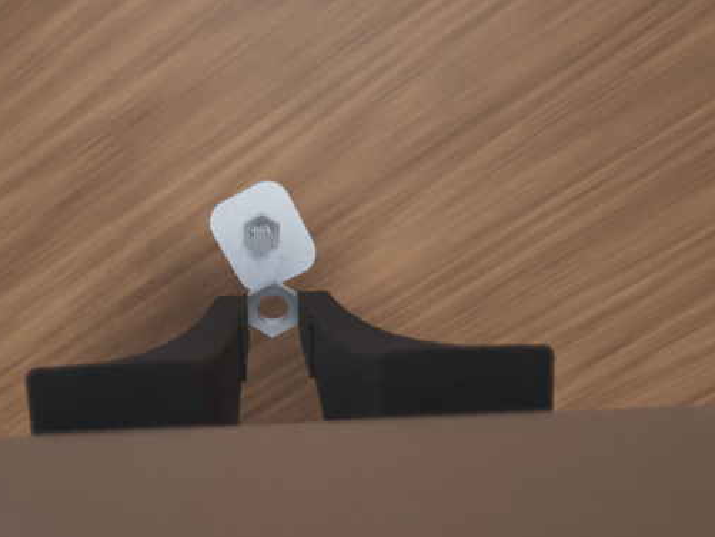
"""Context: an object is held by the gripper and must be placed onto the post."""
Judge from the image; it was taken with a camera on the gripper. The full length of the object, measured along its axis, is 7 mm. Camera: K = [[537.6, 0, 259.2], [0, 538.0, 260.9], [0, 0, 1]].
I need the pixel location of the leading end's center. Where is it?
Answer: x=272, y=304
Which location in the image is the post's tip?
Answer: x=260, y=243
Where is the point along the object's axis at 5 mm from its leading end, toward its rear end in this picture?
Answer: x=272, y=308
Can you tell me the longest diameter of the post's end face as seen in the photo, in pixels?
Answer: 23 px
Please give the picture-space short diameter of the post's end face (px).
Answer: 22 px
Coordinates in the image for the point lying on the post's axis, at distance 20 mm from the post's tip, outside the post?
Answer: x=259, y=259
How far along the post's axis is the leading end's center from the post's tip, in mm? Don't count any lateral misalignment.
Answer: Can't tell exactly from nearly end-on: roughly 23 to 42 mm. A side view would help.
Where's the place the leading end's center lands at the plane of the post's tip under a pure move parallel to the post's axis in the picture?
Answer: x=272, y=268
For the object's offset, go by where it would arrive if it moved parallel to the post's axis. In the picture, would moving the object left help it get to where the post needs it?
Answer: Yes
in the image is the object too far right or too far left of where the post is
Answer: too far right
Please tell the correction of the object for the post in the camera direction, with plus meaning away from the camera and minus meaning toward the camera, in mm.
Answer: -8.5 mm
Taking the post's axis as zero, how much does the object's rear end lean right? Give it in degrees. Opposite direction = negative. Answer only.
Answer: +1
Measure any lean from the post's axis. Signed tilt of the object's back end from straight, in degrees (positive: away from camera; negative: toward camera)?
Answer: -8°
